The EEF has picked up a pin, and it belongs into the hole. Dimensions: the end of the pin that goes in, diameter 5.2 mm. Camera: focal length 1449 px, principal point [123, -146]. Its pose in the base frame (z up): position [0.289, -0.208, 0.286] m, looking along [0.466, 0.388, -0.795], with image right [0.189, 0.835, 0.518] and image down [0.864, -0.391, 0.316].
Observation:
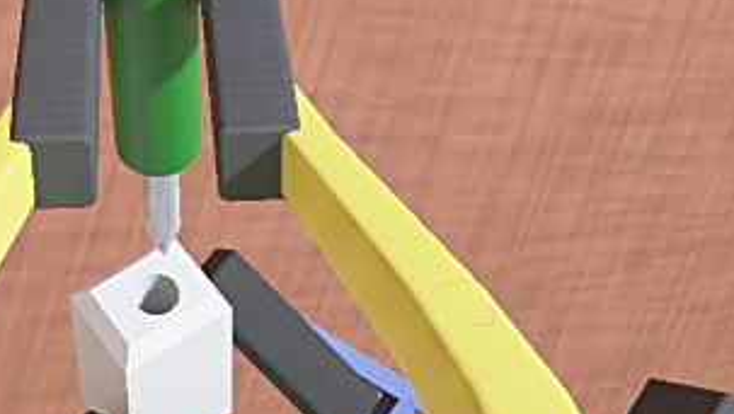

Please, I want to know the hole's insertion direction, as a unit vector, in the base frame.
[0.97, 0.00, -0.26]
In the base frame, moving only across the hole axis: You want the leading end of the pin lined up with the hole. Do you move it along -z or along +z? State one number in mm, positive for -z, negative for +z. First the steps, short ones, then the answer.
Move right ≈ -1.5 mm, along [0.14, 0.85, 0.51]
Move farther from the camera ≈ -2.9 mm, along [-0.22, 0.53, -0.82]
z: -1.5 × 0.51 + -2.9 × -0.82 = 1.6 mm
Answer: -1.6
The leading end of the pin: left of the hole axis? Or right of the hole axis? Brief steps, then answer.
Tip at [164, 253], hole at [156, 294]
Gap along the axis ≈ 6.6 mm
Pushed straight in, it lands at [165, 277]
Its miss has a component of 9.7 px right
Scale that way ≈ 6.41 px/mm
Offset = 9.7 / 6.41 = 1.5 mm
Answer: Right
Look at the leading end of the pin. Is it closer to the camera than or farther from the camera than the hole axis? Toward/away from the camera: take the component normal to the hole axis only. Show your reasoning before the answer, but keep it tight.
Tip at [164, 253], hole at [156, 294]
Gap along the axis ≈ 6.6 mm
Pushed straight in, it lands at [165, 277]
Its miss has a component of 16.2 px farther from the camera
Scale that way ≈ 5.65 px/mm
Offset = 16.2 / 5.65 = 2.9 mm
Answer: Farther
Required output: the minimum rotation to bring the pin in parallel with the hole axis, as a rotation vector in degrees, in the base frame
[0, -1, 0]
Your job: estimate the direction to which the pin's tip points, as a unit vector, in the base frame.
[0.96, 0.01, -0.27]
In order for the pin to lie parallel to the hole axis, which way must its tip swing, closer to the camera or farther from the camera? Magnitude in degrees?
Closer, 1°
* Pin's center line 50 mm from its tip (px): [153, 40]
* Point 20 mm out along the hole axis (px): [152, 218]
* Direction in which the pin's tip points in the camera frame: [0.05, 0.74, 0.67]
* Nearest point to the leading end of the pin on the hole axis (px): [155, 270]
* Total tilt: 1°
